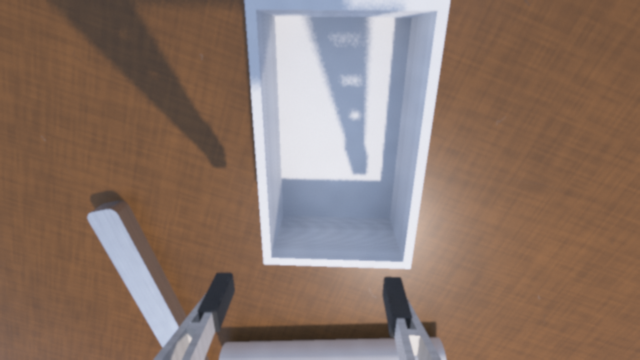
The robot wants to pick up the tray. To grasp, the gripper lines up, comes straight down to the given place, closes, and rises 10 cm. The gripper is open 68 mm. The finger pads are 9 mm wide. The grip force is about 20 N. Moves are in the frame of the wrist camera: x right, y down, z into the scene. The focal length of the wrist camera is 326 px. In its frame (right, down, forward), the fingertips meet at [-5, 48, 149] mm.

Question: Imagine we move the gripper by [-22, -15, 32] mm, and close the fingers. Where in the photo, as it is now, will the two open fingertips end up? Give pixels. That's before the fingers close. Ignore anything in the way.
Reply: [209, 238] and [331, 240]

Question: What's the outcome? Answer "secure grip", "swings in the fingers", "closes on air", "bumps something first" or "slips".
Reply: bumps something first

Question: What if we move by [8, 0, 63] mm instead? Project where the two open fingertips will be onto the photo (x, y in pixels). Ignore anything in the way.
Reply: [272, 251] and [376, 254]
